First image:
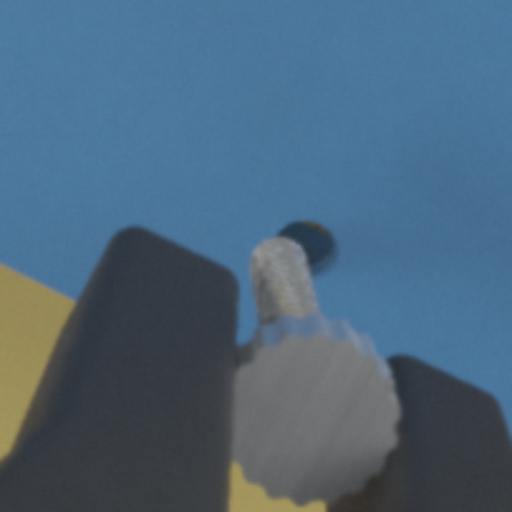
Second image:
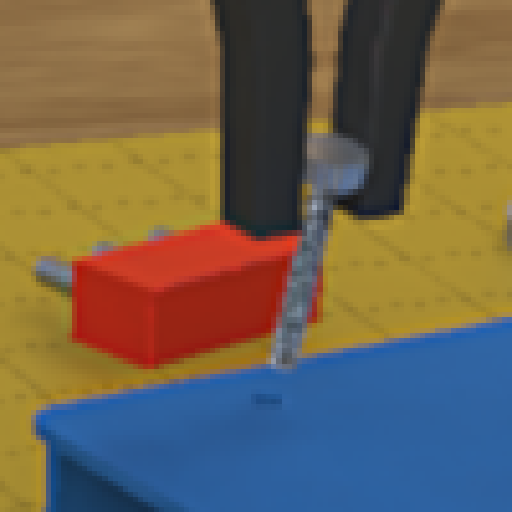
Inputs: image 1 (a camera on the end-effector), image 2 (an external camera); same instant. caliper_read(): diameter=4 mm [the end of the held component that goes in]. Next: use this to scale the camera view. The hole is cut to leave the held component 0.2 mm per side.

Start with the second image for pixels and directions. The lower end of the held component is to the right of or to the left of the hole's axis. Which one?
right
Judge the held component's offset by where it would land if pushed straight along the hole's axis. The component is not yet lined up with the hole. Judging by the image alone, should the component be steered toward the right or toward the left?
Toward the left
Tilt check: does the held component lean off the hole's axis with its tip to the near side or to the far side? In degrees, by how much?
9° to the far side
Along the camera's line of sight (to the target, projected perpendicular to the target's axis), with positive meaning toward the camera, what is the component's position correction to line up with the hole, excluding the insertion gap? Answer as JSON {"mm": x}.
{"mm": 1.0}
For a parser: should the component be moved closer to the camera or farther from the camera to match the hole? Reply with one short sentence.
It should be moved closer to the camera.
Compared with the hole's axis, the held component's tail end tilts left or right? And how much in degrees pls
9° right
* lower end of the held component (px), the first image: [277, 263]
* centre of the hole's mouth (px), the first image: [303, 251]
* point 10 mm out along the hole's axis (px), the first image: [302, 317]
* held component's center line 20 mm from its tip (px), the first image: [295, 347]
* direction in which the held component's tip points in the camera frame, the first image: [-0.07, -0.12, 0.99]
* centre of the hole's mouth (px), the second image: [267, 398]
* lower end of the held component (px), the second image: [283, 364]
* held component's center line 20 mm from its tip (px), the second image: [313, 237]
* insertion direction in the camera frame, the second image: [-0.07, 0.94, 0.34]
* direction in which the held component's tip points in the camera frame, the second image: [-0.24, 0.85, 0.46]
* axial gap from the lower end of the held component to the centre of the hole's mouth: 4.8 mm
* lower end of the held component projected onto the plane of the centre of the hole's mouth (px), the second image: [281, 397]
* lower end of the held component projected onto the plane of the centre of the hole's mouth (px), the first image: [279, 233]
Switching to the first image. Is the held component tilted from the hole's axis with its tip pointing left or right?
left
